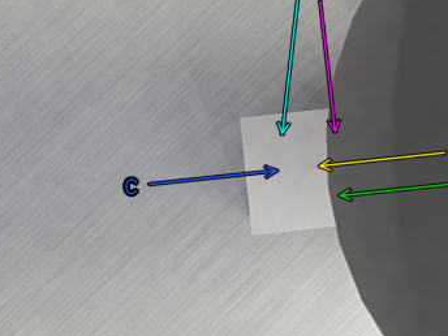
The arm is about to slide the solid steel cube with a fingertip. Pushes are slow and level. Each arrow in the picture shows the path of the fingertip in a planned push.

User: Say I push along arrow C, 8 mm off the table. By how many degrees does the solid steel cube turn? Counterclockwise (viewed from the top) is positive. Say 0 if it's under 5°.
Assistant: 0
